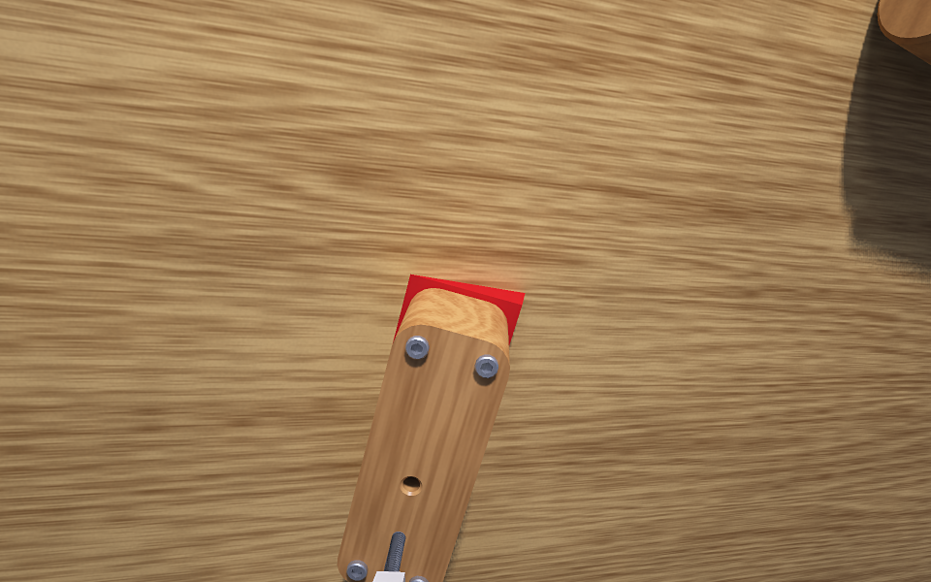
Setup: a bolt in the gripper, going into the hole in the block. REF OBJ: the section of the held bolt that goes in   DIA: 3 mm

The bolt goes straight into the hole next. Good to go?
Not yet. Move the bolt 0.8 mm toward the viewer. Then push it straight in.

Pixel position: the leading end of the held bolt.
(398, 536)

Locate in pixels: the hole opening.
(411, 485)

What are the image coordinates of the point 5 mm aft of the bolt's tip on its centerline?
(395, 553)

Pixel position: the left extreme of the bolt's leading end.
(392, 535)

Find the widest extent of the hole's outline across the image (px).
17 px

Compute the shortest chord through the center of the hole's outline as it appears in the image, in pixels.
15 px

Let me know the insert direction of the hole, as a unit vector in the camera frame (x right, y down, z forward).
[0.05, -0.29, 0.95]

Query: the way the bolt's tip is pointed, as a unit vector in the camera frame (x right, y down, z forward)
[0.05, -0.31, 0.95]

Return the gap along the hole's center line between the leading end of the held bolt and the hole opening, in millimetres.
17.0 mm

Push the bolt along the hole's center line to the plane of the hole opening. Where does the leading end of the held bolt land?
(409, 488)

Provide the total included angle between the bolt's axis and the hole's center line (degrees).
1 degree
